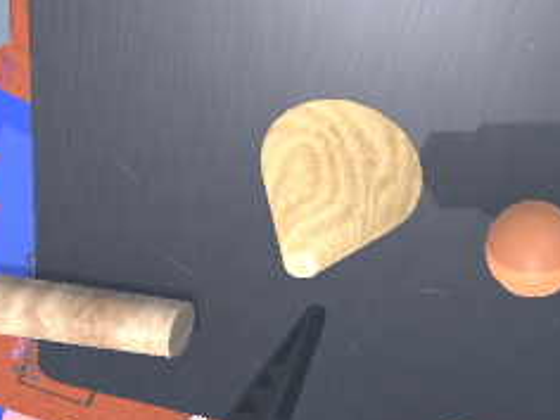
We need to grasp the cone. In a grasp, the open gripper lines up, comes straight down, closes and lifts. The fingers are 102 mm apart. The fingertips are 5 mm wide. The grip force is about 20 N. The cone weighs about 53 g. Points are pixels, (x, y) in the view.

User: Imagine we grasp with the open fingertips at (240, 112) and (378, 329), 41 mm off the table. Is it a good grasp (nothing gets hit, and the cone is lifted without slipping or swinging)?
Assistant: Yes
